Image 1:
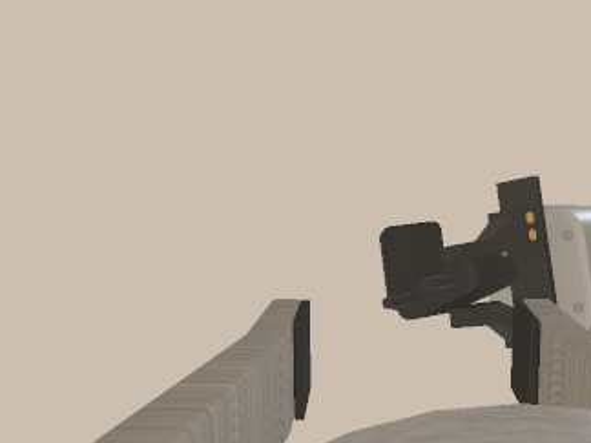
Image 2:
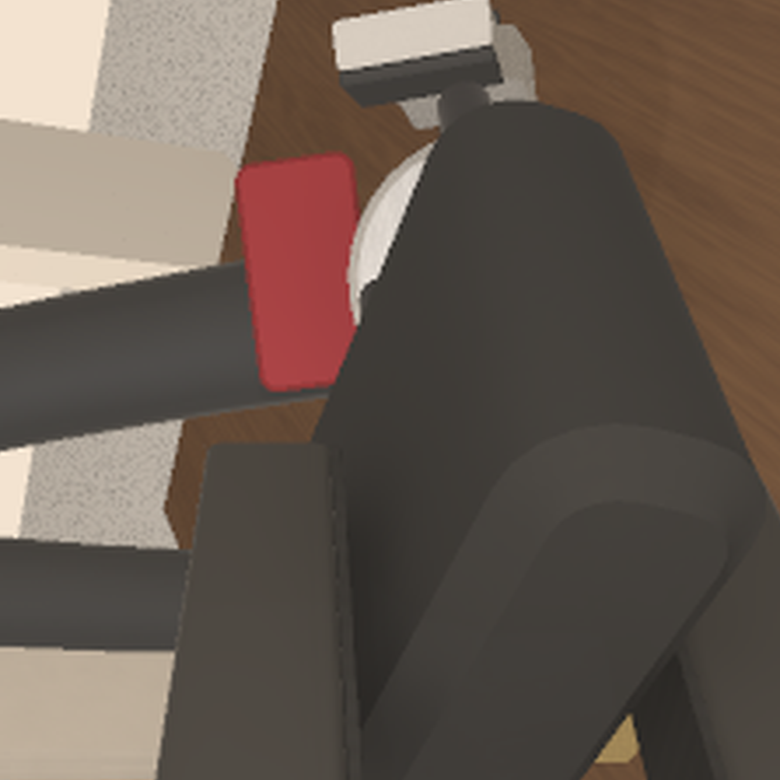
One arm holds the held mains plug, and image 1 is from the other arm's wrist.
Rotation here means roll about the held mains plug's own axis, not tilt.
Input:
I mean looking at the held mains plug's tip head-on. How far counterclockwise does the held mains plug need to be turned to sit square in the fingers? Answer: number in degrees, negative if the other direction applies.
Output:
-16
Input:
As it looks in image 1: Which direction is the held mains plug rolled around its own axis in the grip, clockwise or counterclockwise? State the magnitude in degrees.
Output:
counterclockwise, 16°
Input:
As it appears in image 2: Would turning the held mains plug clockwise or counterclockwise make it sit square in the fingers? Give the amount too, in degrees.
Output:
counterclockwise, 16°
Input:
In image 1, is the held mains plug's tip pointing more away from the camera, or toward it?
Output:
toward
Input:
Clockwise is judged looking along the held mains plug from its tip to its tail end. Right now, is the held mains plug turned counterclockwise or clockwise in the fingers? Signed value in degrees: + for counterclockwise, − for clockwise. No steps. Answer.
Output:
16
